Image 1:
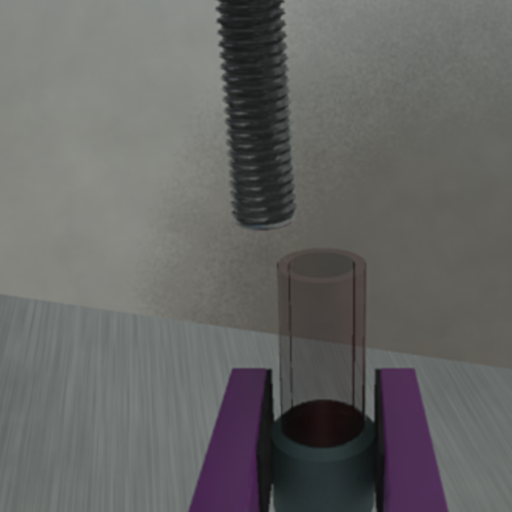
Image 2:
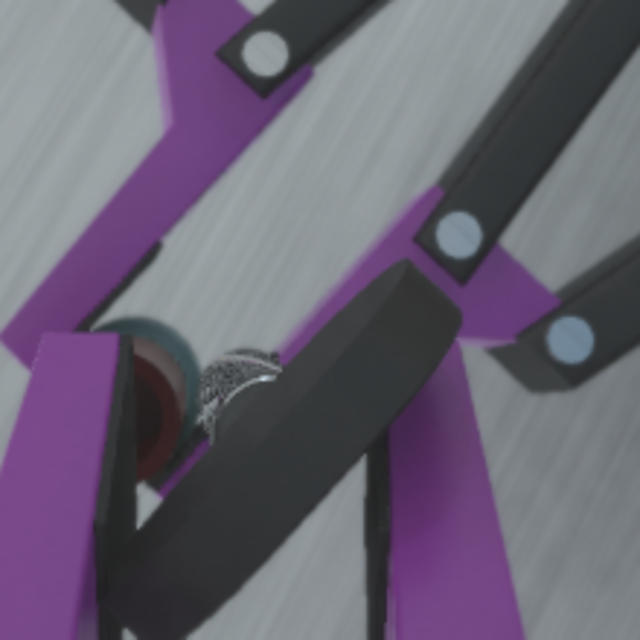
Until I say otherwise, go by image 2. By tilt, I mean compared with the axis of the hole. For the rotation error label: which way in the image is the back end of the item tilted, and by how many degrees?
Right, 3°
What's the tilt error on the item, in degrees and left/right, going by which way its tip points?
3° left
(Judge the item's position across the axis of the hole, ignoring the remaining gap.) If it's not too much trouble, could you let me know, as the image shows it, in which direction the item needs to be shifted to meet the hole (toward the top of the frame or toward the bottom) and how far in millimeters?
Toward the bottom of the frame, 2.9 mm
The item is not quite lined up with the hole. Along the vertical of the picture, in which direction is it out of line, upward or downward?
Upward
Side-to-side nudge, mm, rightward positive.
-11.6 mm
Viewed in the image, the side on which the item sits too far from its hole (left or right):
Right
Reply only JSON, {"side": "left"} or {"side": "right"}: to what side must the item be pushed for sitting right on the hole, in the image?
{"side": "left"}
